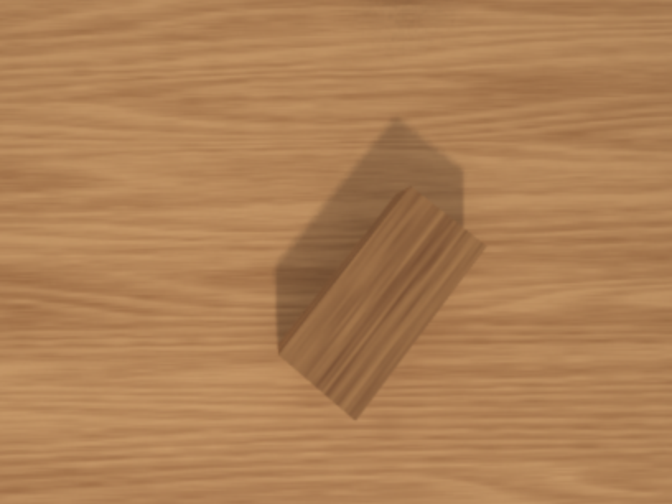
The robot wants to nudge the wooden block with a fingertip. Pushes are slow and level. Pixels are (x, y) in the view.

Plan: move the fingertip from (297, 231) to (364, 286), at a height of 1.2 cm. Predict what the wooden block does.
It slides along with almost no turn.
